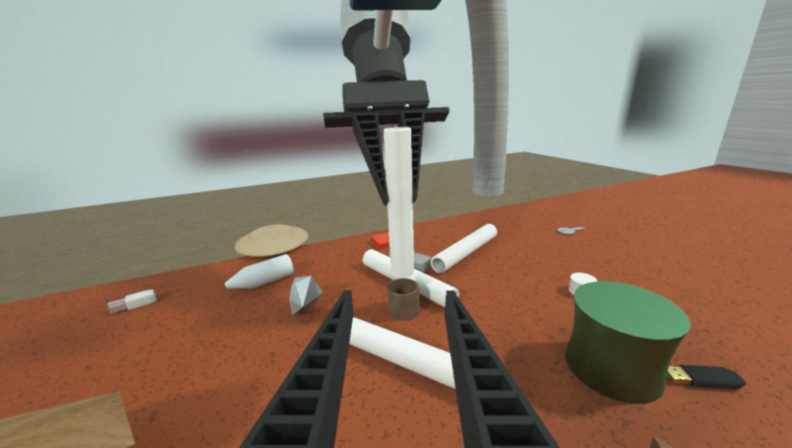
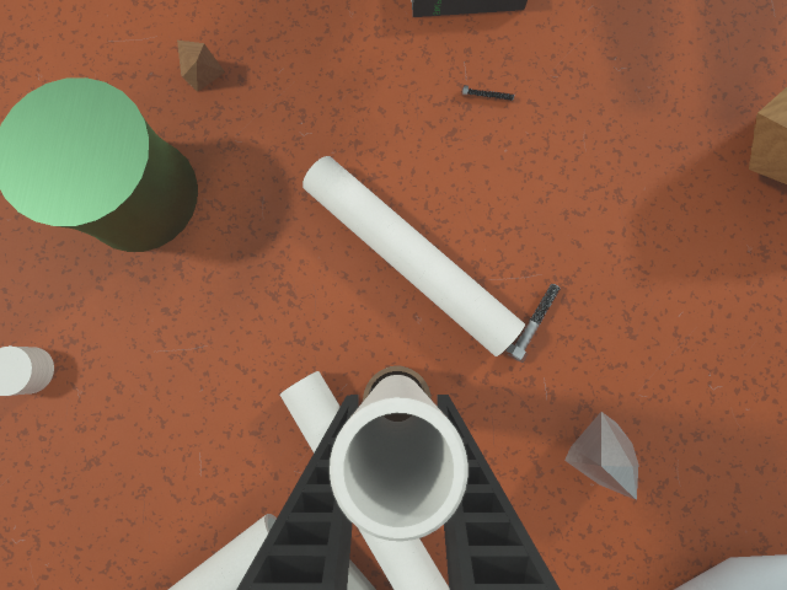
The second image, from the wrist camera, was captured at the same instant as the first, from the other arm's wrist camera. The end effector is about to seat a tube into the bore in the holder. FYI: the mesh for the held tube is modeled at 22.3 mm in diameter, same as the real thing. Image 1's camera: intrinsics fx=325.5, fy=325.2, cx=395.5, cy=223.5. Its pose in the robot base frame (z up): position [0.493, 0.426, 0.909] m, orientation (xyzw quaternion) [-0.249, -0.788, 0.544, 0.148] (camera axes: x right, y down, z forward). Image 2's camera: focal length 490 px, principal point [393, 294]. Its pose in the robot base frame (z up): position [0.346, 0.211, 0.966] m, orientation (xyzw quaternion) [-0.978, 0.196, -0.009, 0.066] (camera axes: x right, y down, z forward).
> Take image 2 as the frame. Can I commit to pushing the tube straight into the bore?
Yes. It's lined up and straight, so slide it straight in.
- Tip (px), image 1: [402, 272]
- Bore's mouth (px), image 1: [402, 286]
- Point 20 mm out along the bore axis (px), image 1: [402, 268]
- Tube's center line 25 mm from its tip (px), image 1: [401, 249]
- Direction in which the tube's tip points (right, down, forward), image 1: [0.04, 0.93, 0.37]
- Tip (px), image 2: [397, 400]
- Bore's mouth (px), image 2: [397, 400]
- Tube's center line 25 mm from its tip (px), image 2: [397, 406]
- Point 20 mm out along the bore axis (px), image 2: [397, 404]
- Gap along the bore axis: 17.1 mm
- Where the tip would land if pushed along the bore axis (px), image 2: [397, 397]
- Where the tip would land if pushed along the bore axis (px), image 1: [403, 287]
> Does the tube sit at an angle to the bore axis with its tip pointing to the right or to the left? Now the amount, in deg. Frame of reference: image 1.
0°
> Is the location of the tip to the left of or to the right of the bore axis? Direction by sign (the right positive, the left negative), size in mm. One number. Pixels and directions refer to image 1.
0.2
